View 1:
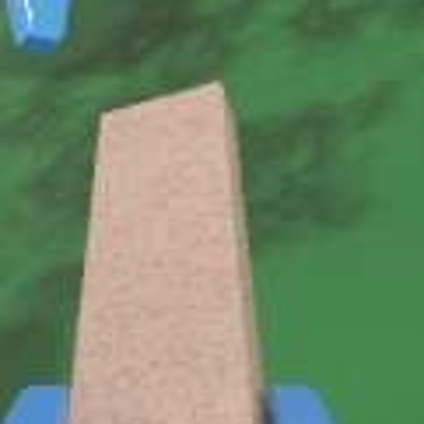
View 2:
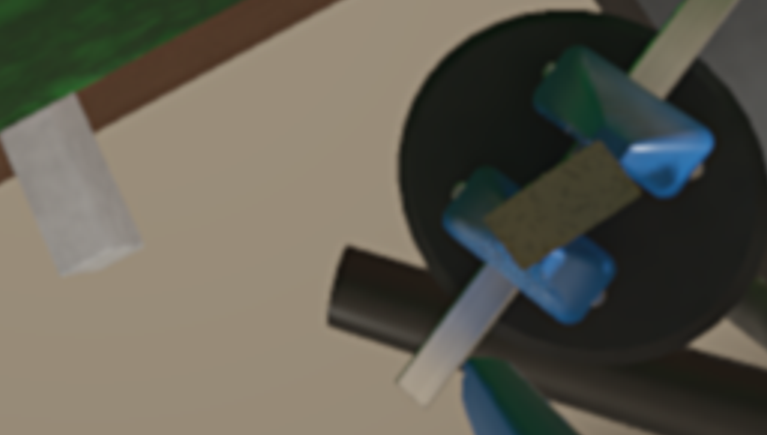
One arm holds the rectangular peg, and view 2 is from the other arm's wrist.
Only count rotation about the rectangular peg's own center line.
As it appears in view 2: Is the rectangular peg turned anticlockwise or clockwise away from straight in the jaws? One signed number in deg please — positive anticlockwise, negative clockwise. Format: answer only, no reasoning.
-17
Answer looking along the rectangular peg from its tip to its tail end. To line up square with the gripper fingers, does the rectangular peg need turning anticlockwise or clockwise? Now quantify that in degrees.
anticlockwise, 17°
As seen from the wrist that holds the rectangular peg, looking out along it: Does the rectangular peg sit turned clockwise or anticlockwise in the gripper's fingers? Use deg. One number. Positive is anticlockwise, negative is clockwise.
17
